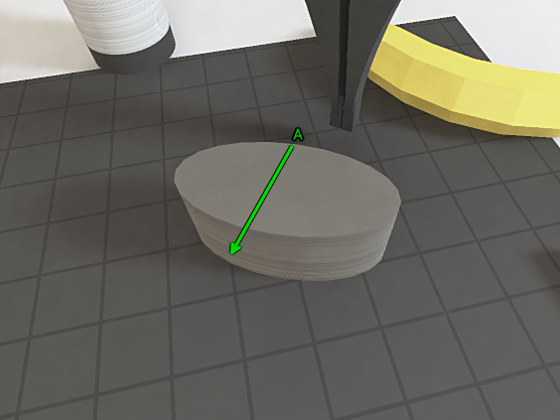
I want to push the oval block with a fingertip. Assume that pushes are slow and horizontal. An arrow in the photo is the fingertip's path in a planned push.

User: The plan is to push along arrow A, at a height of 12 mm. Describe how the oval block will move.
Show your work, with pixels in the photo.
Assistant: The push goes from (291, 146) to (232, 252).
In the photo, it goes mostly down.
The center of mass is at (286, 212). Projected to the push's height, it's at (287, 221).
The push's line passes left of the center of mass.
Pushing down, left of the center of mass, turns it counterclockwise.
Answer: It slides, and turns counterclockwise by about 50° (seen from above).
